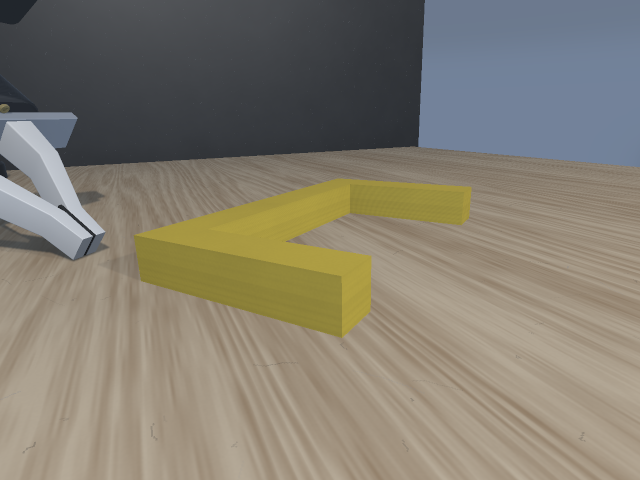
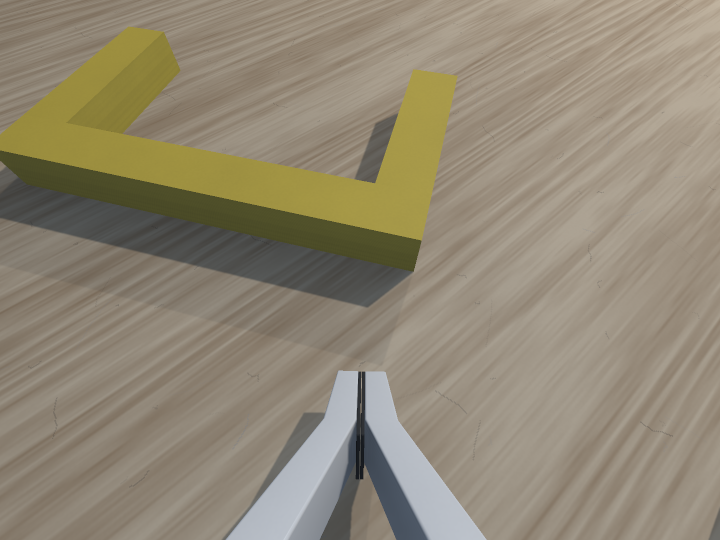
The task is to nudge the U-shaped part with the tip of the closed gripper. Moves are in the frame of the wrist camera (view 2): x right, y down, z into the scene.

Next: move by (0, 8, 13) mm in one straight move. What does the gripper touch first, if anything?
The table
